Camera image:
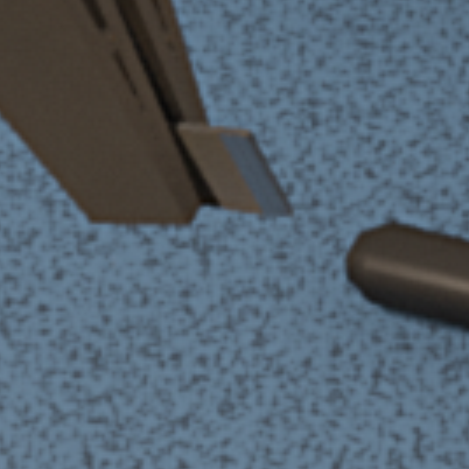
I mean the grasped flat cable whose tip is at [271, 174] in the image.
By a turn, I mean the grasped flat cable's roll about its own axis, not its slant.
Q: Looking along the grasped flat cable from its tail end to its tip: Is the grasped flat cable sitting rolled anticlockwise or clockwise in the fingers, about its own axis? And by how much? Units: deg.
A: Clockwise, 5°
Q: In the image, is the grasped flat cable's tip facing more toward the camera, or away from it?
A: Toward
